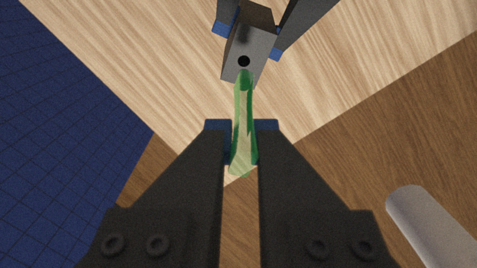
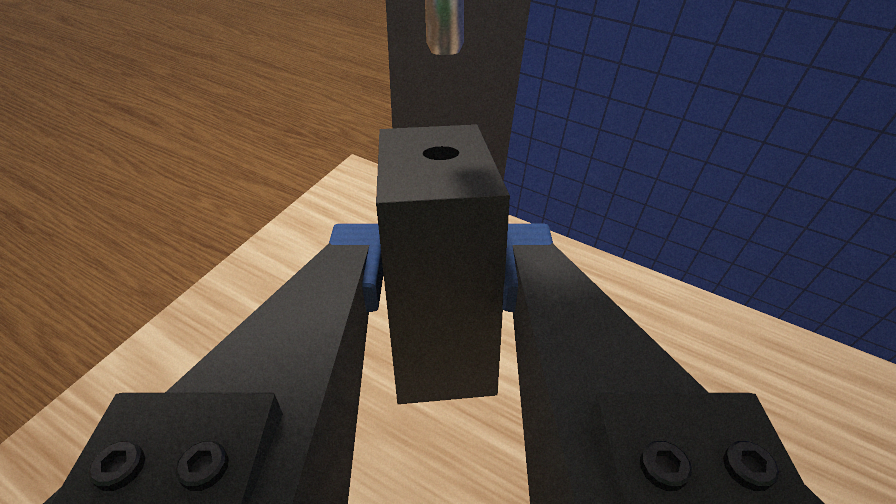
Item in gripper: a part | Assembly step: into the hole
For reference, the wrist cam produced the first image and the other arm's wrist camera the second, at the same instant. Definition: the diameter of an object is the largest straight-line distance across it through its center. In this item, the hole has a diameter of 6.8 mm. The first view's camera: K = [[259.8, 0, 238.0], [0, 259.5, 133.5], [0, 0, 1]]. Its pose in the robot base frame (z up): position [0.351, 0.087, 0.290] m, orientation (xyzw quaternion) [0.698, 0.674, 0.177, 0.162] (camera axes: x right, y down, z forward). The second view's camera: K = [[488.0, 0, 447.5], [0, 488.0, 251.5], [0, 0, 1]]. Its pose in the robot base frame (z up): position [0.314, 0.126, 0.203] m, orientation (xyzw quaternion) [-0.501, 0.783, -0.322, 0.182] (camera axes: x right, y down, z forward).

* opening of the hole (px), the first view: [243, 61]
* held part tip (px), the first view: [243, 72]
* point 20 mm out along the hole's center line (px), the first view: [243, 80]
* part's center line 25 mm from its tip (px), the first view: [243, 102]
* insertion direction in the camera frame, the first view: [0.02, -0.66, 0.75]
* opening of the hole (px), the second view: [441, 152]
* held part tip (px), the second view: [445, 52]
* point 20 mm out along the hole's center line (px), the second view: [438, 35]
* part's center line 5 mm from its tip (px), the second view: [444, 17]
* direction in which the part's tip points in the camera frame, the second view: [0.01, 0.84, 0.55]
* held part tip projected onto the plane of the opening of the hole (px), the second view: [447, 158]
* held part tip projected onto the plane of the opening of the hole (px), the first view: [243, 56]
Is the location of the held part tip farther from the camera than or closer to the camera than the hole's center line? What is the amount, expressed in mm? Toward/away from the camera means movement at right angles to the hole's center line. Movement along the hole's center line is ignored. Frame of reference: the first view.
3 mm closer
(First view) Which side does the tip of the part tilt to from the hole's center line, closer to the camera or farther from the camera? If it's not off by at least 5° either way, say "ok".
ok
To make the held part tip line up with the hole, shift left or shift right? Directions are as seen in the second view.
left
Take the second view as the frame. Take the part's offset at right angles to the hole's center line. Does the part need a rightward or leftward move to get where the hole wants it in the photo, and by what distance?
Leftward, 1 mm
